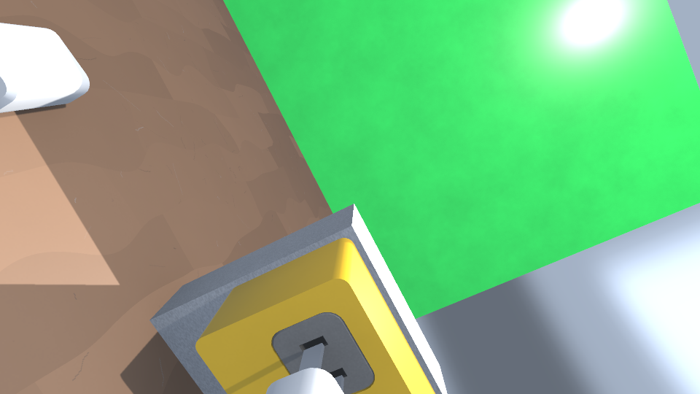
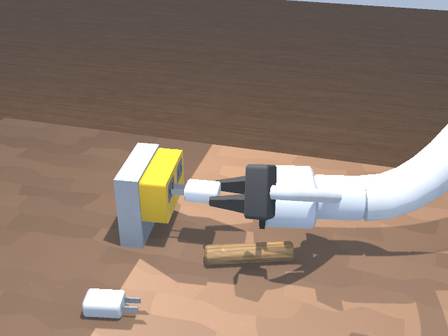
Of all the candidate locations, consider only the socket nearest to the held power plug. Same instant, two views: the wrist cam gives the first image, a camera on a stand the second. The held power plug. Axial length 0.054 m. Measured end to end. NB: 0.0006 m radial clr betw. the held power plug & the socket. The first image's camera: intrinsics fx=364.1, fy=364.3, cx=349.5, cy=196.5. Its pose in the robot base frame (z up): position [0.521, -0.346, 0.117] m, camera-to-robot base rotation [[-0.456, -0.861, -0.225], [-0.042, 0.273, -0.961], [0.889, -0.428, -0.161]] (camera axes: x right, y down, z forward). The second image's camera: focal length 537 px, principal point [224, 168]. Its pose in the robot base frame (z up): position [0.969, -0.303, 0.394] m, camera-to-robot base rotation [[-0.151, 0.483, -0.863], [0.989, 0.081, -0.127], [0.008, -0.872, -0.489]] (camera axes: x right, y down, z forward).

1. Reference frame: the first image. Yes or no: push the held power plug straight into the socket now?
Yes. It's lined up and straight, so guide it straight in.
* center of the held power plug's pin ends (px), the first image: [324, 363]
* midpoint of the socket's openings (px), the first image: [323, 361]
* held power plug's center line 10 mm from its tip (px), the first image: [320, 389]
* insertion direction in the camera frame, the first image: [0.04, -0.27, 0.96]
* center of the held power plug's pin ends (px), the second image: [172, 188]
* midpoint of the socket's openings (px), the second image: [171, 189]
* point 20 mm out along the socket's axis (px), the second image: [188, 190]
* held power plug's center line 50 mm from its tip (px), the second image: [215, 192]
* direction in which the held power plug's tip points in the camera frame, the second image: [-0.99, -0.08, 0.13]
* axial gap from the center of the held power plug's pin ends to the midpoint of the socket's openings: 1 mm
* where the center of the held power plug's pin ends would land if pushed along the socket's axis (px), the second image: [171, 188]
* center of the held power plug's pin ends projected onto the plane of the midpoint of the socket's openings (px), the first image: [324, 360]
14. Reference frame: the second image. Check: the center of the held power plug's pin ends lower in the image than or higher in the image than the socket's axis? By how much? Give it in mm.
0 mm
